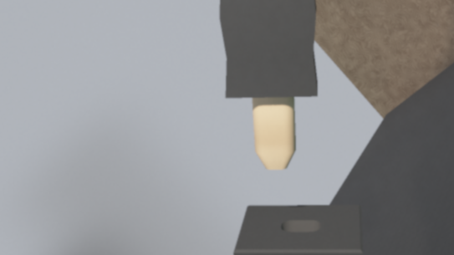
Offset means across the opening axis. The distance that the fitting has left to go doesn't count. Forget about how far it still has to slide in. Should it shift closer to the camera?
No

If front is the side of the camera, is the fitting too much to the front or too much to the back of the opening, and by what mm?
Too much to the front, 2 mm.

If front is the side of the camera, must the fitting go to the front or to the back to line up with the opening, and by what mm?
To the back, 2 mm.

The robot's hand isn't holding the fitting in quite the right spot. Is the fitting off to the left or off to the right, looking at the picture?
It's off to the left.

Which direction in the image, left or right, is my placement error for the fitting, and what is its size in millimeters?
Left, 4 mm
